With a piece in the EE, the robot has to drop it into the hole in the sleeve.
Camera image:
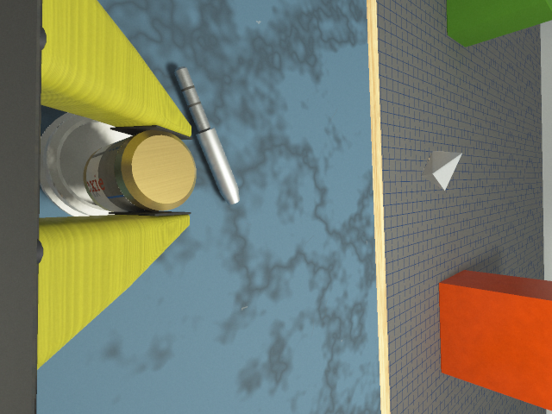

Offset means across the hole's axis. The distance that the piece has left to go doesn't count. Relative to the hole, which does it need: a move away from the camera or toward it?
away

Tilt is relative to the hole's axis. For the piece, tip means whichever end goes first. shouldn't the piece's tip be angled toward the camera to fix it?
no

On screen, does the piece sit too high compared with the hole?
No

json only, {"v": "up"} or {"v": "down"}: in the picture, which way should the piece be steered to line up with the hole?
{"v": "up"}

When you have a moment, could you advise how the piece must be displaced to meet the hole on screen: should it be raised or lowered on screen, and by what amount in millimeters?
Raised, 6.2 mm
